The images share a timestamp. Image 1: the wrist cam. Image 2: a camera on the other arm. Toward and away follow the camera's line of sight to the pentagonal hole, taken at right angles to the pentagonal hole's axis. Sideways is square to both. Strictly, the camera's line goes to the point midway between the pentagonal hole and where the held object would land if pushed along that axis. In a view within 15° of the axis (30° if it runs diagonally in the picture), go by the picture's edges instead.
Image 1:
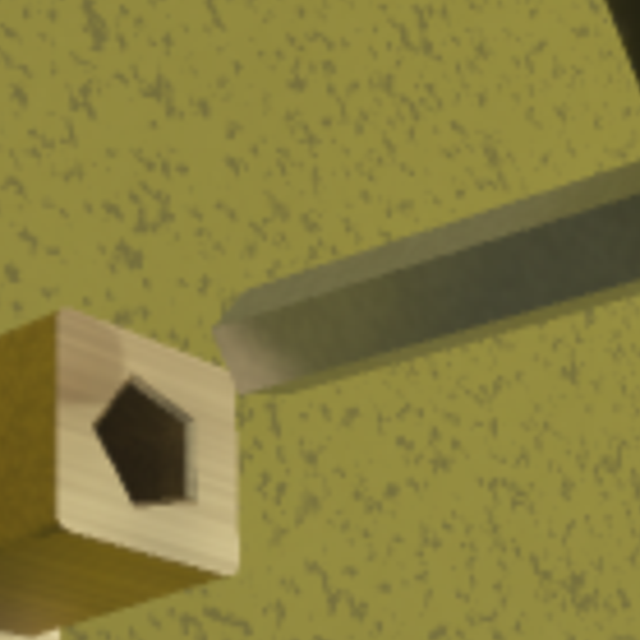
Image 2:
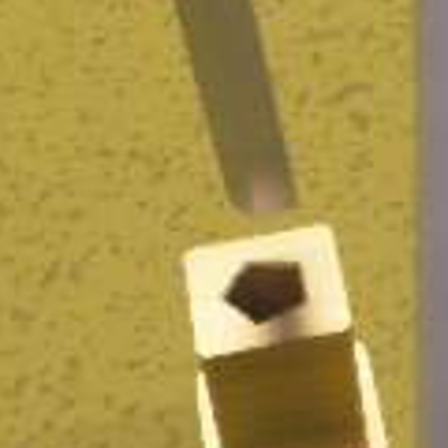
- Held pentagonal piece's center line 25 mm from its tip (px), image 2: (227, 43)
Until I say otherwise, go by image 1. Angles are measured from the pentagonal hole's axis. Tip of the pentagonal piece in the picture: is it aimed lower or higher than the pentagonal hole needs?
higher
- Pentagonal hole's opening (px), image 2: (265, 288)
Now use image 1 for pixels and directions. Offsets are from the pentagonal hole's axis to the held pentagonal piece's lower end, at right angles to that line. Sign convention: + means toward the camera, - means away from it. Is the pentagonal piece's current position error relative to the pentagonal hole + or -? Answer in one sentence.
The error is -.
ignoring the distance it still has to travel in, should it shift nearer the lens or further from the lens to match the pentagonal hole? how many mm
nearer the lens, 4.7 mm
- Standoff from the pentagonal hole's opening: 8.7 mm
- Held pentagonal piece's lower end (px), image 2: (267, 196)
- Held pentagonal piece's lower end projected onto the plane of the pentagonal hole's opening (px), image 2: (276, 249)
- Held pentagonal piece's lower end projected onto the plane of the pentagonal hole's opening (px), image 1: (170, 380)
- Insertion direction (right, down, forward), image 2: [0.09, 0.74, 0.67]
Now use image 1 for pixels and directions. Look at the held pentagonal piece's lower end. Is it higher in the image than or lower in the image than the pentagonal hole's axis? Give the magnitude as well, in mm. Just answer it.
Higher, 3.9 mm
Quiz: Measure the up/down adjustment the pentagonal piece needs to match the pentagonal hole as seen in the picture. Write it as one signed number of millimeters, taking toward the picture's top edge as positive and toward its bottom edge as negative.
-3.9 mm
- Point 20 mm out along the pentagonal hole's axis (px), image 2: (241, 162)
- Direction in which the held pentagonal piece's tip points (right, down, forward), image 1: [-0.82, 0.13, 0.55]
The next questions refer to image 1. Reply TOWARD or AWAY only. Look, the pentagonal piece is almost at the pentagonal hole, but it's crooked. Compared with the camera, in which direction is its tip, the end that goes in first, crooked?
AWAY
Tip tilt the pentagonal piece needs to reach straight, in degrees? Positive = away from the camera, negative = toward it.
-5°
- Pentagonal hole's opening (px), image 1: (151, 445)
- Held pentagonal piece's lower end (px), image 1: (254, 348)
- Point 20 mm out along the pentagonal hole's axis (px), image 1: (353, 371)
